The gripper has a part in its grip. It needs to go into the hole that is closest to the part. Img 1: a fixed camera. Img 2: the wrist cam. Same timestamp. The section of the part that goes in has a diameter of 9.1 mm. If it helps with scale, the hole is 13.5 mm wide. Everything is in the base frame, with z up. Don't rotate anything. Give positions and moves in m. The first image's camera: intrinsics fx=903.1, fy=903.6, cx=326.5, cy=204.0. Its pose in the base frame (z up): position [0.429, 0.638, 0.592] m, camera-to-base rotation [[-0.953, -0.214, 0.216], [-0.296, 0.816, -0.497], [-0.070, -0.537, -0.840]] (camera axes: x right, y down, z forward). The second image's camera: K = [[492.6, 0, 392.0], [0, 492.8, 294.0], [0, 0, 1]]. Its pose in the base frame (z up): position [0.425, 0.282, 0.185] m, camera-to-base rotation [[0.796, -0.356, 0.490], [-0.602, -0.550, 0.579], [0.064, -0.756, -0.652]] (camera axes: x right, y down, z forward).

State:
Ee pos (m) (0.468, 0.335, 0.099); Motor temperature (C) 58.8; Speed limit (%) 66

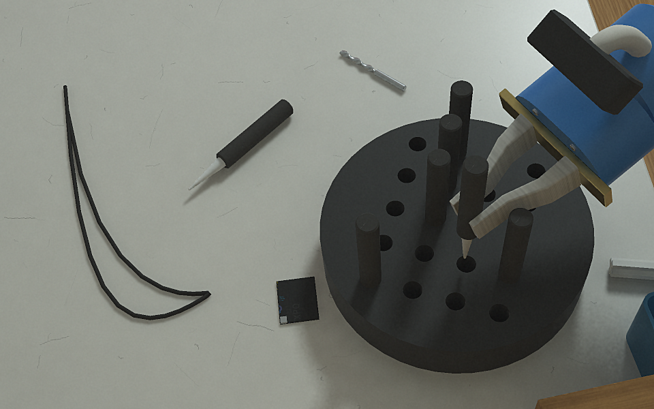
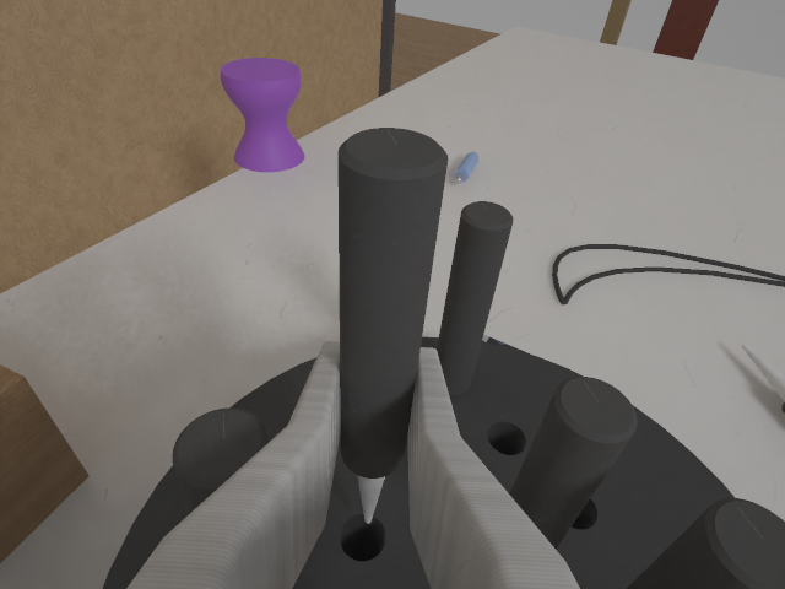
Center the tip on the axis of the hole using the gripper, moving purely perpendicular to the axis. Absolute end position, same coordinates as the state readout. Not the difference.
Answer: (0.466, 0.335, 0.099)
